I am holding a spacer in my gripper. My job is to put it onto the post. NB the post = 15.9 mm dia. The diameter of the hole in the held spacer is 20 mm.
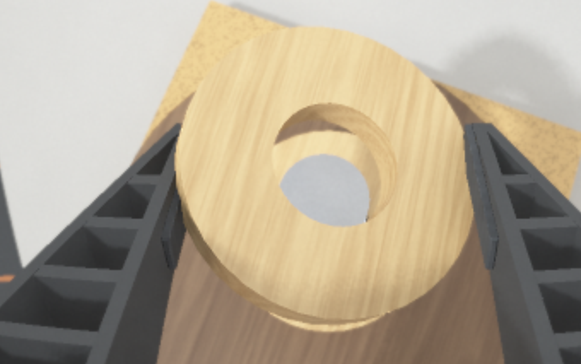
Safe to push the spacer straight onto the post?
Not yet. Tilt the spacer's rear end 18.7° to the left and 8.2° toward the bottom of the picture, pivoting on its leading end. Move the spacer 1.8 mm toward the bottom of the picture. Then push it straight on.
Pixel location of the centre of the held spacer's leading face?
(322,177)
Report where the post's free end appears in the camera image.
(323,198)
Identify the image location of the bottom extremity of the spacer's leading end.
(327,325)
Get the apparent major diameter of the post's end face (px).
92 px
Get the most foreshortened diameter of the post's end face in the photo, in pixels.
90 px
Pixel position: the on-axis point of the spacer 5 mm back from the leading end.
(332,167)
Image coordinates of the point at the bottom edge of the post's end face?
(322,244)
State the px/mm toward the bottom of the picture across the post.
5.7
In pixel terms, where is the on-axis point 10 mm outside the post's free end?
(321,188)
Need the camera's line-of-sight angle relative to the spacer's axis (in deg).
25.8°
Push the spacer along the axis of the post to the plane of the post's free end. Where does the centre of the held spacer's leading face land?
(324,188)
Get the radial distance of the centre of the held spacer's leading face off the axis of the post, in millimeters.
1.8 mm
